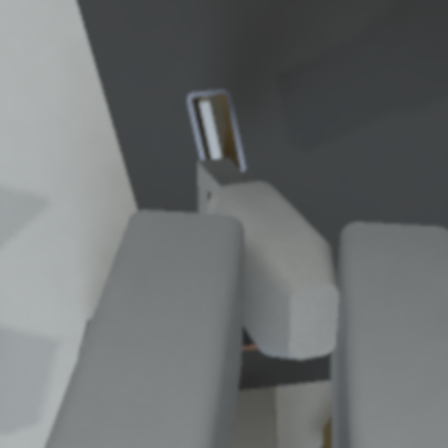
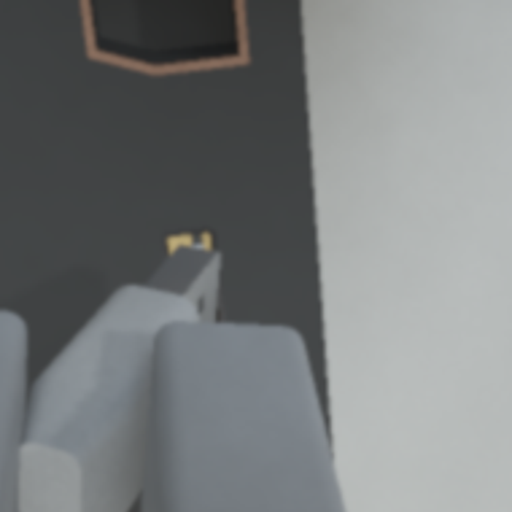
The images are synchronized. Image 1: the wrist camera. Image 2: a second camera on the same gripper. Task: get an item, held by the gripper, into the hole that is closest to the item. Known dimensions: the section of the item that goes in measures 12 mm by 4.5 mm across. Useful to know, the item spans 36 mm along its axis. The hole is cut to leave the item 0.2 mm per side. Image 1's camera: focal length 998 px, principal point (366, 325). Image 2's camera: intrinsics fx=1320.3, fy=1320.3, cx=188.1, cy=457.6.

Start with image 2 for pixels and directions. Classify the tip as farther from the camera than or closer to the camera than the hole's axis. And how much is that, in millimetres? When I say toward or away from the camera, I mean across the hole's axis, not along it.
closer, 2.9 mm

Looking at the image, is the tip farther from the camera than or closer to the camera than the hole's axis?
closer

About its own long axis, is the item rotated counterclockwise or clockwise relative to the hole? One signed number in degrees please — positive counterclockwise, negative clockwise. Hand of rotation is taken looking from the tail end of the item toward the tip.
-11

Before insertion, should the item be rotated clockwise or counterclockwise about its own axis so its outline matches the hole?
counterclockwise

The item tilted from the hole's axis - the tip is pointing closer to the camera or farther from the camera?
closer

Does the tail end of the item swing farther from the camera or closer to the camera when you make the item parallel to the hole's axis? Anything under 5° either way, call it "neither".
closer

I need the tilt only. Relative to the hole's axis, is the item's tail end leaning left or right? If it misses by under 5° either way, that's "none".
left
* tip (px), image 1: (214, 200)
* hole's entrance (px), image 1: (216, 134)
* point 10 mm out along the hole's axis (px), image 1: (212, 170)
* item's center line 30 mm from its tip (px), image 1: (292, 296)
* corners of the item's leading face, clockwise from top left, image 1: (196, 159), (229, 156), (231, 239), (199, 243)
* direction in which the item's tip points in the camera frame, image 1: [-0.41, -0.45, 0.79]
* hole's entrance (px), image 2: (194, 289)
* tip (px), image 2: (196, 299)
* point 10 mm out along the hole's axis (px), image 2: (197, 316)
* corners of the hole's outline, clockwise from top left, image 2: (166, 238), (210, 232), (221, 338), (179, 343)
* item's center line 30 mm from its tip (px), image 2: (80, 449)
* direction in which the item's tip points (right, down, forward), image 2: [0.33, -0.52, 0.78]
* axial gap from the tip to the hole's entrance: 13.2 mm
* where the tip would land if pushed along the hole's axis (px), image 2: (192, 264)
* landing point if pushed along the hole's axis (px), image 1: (220, 151)
